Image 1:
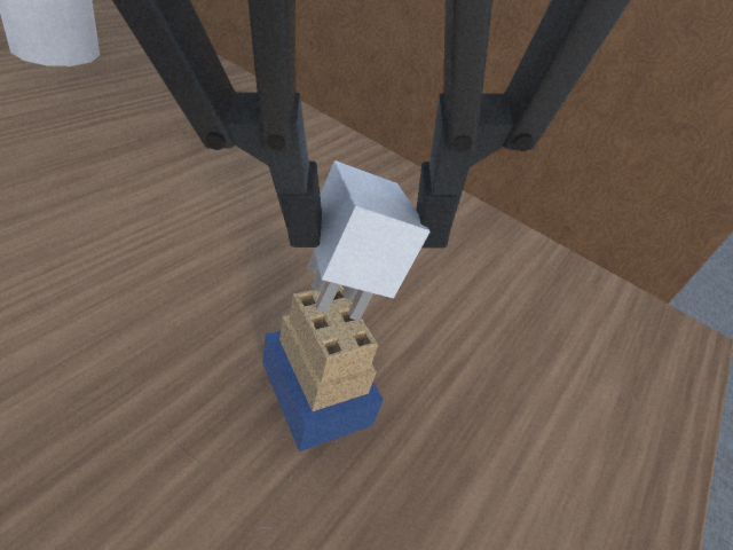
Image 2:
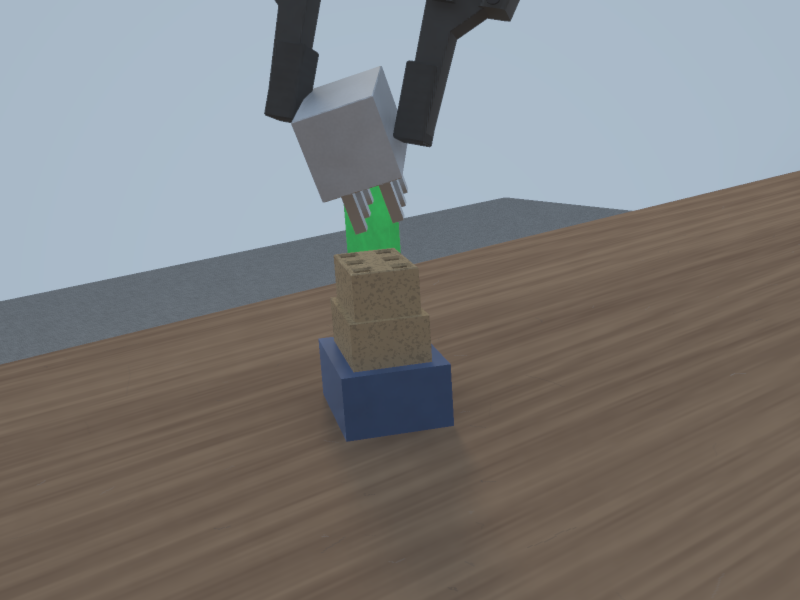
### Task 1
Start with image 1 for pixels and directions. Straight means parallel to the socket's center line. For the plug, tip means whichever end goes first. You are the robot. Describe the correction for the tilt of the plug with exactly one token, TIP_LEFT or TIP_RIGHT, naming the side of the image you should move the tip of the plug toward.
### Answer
TIP_RIGHT
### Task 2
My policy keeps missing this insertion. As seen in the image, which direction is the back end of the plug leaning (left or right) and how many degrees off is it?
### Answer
Right, 11 degrees
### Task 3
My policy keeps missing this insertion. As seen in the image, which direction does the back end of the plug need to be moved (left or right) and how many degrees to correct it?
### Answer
Left, 11 degrees
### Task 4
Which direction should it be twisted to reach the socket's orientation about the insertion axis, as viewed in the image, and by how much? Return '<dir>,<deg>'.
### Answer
counterclockwise,18
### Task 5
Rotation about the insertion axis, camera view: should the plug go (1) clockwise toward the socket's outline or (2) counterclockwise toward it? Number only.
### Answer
2
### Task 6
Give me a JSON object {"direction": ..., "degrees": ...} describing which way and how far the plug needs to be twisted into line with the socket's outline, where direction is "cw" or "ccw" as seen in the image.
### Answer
{"direction": "ccw", "degrees": 18}
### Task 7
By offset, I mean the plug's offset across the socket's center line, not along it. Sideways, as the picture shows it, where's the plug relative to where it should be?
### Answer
Too far left
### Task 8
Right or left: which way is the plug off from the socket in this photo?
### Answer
It's off to the left.
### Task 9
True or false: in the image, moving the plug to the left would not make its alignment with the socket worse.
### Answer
False
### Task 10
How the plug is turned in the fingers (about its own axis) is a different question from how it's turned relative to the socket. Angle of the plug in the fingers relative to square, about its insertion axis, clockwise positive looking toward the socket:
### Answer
-14°
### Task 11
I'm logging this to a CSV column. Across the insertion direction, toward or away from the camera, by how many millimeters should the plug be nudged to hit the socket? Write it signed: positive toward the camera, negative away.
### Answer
-2
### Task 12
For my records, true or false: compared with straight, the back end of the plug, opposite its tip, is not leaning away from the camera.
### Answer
False
